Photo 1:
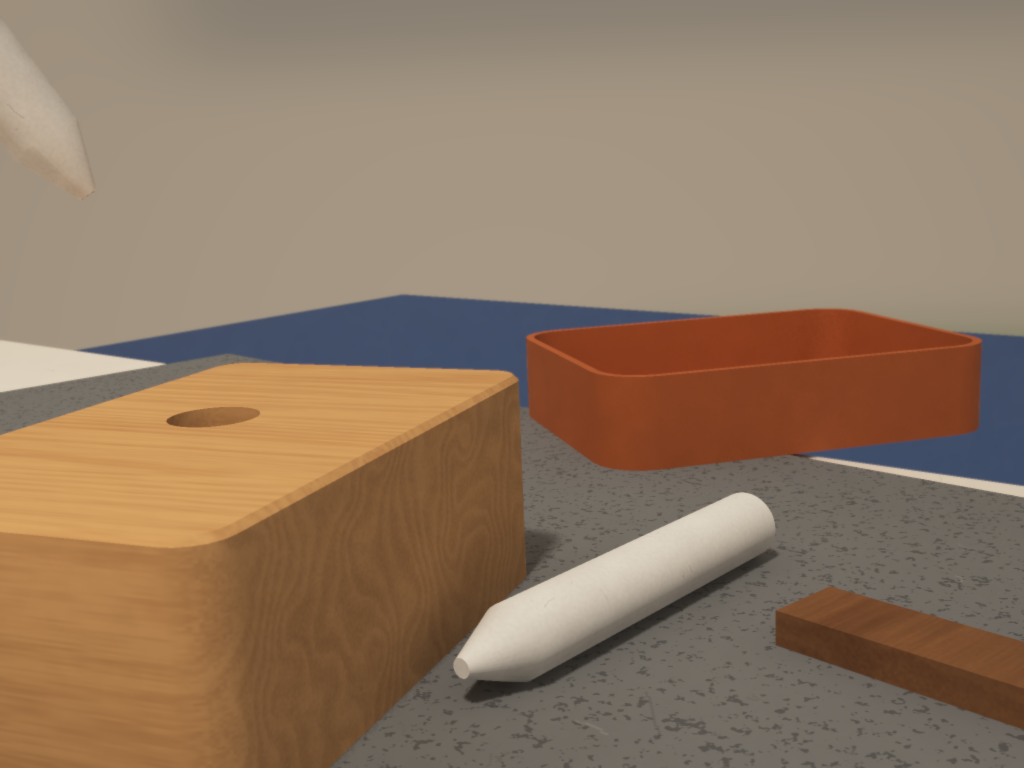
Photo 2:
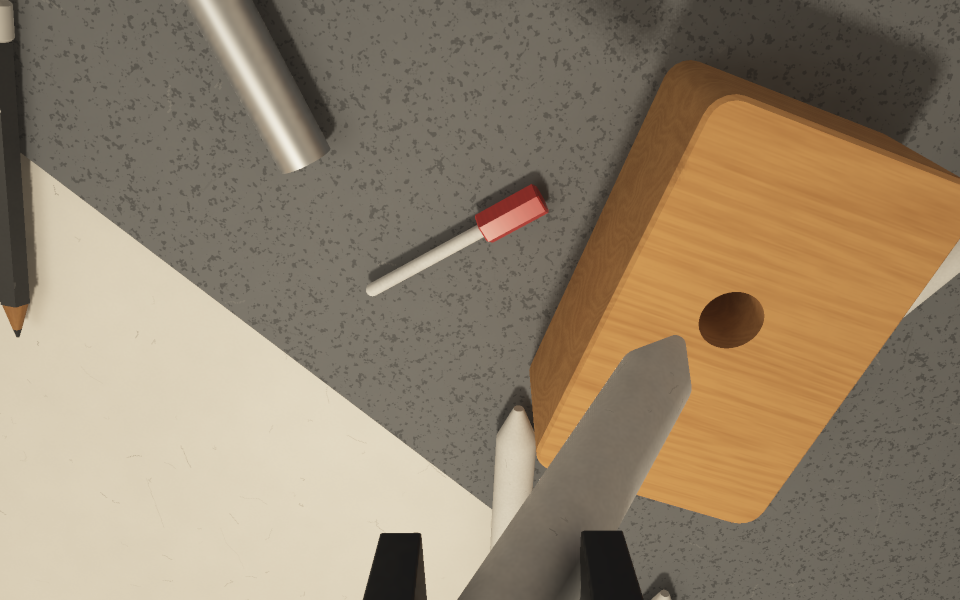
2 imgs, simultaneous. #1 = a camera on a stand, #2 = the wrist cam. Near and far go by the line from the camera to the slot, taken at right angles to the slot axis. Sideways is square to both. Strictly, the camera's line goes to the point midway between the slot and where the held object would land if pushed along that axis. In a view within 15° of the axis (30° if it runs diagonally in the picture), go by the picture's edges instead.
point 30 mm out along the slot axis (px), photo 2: (770,387)
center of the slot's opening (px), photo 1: (213,416)

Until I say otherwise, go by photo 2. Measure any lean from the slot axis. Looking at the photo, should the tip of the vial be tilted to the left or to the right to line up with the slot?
To the left.

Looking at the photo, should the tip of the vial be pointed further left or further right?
It should be pointed further left.
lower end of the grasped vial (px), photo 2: (677,342)

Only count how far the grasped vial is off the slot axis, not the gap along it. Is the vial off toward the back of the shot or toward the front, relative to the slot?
Toward the front

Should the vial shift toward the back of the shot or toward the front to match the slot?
Toward the back
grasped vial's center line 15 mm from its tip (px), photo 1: (37,127)
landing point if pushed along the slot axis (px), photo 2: (640,258)
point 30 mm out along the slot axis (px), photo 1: (198,250)
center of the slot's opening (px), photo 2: (731,320)
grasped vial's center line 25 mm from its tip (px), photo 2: (629,420)
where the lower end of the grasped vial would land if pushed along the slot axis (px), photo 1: (110,401)

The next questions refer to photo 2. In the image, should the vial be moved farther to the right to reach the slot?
Yes

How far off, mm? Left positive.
12.6 mm
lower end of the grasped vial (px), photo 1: (88,194)
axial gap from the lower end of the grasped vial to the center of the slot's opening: 0.0400 m

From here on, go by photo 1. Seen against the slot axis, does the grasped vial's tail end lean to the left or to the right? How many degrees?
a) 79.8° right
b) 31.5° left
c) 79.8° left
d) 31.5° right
b

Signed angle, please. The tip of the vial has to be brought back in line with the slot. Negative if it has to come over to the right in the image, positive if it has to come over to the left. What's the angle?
31.5°
